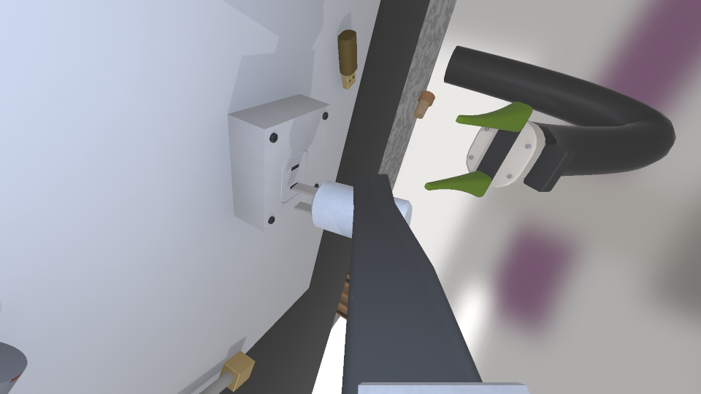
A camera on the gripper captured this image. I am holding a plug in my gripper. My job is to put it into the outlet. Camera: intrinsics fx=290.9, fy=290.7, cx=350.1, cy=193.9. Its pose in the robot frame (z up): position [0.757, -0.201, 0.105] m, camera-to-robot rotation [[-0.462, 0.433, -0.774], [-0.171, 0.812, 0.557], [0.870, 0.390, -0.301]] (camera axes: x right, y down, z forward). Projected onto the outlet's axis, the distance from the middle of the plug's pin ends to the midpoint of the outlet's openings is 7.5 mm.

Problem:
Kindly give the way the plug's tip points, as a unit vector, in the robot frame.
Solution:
[0.03, 0.16, -0.99]
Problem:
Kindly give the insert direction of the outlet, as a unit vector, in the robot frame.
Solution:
[0.00, 0.00, -1.00]
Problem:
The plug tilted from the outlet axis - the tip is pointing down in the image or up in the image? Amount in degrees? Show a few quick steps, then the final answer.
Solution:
Tip at (295, 195)
30 mm back along its center line: (343, 209)
If it were straight, that would be at (342, 218)
The difference has a component of 8.3 px up in the image
At about 1.91 px/mm, that's 8.3 / 1.91 = 4.3 mm
Its tail end leans asin(4.3 / 30) = 8° that way, so its tip points down in the image
So: down, 8°
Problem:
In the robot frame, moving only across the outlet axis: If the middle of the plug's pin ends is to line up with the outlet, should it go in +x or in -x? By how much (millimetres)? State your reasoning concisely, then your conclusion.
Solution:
Move down in the image ≈ -9.5 mm, along [0.63, 0.78, 0.00]
Move away from the camera ≈ 2.9 mm, along [-0.78, 0.63, 0.00]
x: -9.5 × 0.63 + 2.9 × -0.78 = -8.2 mm
So: -x, 8.2 mm
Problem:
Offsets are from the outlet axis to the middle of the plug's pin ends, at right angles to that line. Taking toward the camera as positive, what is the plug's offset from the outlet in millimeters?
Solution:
2.9 mm
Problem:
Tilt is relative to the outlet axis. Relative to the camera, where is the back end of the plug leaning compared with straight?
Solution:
Toward the camera
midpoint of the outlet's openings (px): (294, 176)
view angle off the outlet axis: 61°
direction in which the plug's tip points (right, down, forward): [-0.90, -0.24, 0.36]
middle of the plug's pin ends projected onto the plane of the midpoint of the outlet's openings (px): (285, 190)
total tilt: 9°
